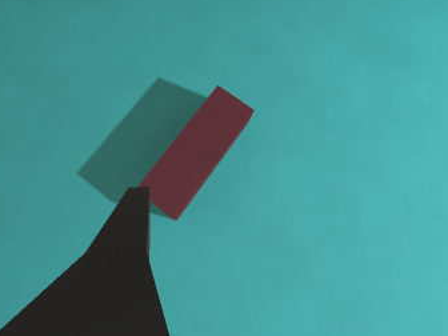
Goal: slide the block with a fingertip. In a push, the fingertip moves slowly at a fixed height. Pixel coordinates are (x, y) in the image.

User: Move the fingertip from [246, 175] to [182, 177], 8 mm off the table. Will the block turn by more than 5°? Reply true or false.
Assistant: true
